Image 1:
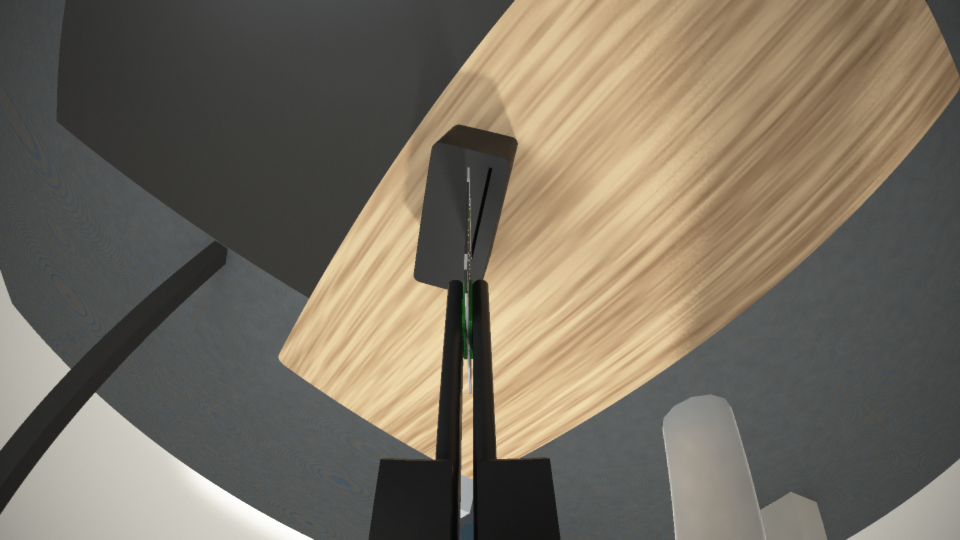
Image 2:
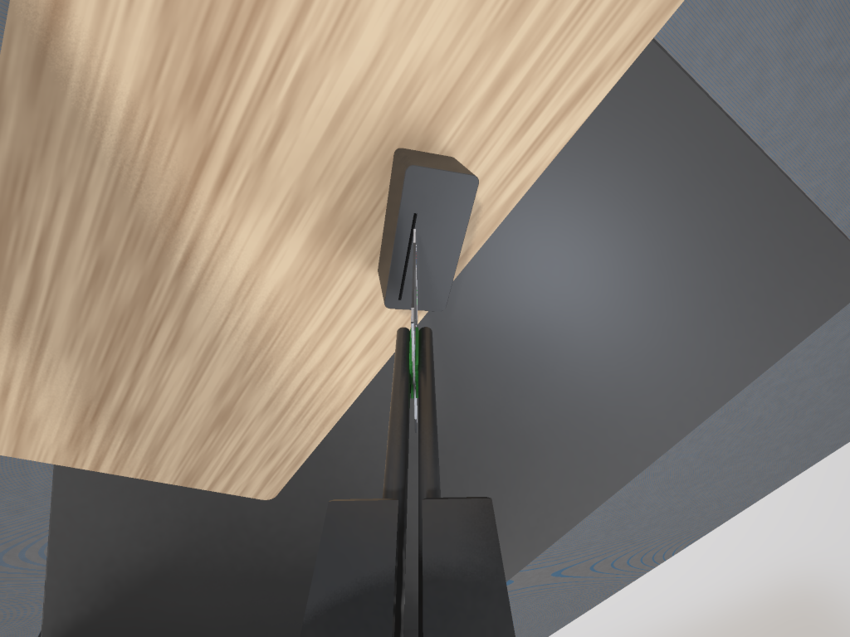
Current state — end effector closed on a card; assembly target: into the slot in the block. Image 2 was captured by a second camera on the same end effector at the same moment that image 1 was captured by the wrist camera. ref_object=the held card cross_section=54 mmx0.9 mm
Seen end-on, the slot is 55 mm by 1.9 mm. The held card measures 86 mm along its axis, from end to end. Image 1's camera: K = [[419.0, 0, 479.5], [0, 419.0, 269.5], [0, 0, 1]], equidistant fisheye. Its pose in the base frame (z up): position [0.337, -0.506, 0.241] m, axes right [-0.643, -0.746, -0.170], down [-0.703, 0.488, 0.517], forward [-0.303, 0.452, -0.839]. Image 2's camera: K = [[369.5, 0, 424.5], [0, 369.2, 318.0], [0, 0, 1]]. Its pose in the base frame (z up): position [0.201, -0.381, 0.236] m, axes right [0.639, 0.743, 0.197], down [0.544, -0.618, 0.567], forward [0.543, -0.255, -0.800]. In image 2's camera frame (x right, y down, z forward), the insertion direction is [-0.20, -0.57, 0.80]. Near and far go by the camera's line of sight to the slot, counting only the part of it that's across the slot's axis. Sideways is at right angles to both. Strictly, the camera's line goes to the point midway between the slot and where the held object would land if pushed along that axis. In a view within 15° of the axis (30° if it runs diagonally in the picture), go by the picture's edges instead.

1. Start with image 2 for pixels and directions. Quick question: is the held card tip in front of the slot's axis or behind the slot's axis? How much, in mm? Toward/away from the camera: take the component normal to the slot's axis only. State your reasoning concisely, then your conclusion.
Image 2: tip at [416, 275], slot at [407, 259]
Image 1: tip at [469, 219], slot at [479, 216]
Let g be the gap along the axis, d the offset away from image 2's camera, and s the offset to the right in image 2
s ≈ 1.6 mm
In image 2 it looks 9.9 mm out along the axis: 0.46 g + 0.89 d - 0.01 s = 9.9
In image 1 it looks 3.2 mm out along the axis: 0.44 g - 0.71 d + 0.55 s = 3.2
Solving: g = 12.7 mm, d = 4.6 mm
=> Behind, 4.6 mm
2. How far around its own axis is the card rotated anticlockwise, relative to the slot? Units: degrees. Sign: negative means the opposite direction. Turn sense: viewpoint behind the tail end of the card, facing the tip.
12
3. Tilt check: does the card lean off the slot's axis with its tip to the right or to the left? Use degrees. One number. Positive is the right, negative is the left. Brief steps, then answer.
Tip at [416, 275]
50 mm back along its center line: [415, 327]
If it were straight, that would be at [435, 328]
The difference has a component of 18.7 px to the left
At about 2.24 px/mm, that's 18.7 / 2.24 = 8.3 mm
Its tail end leans asin(8.3 / 50) = 10° that way, so its tip points to the right
=> 10
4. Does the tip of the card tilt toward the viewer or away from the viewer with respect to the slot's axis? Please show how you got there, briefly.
Tip at [416, 275]
50 mm back along its center line: [415, 327]
If it were straight, that would be at [435, 328]
The difference has a component of 7.4 px toward the viewer
At about 1.76 px/mm, that's 7.4 / 1.76 = 4.2 mm
Its tail end leans asin(4.2 / 50) = 5° that way, so its tip points away from the viewer
=> Away
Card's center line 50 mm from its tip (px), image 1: [468, 276]
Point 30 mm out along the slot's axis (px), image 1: [468, 243]
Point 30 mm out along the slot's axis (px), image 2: [416, 285]
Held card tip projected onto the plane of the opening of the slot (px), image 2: [412, 265]
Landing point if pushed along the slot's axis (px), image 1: [474, 209]
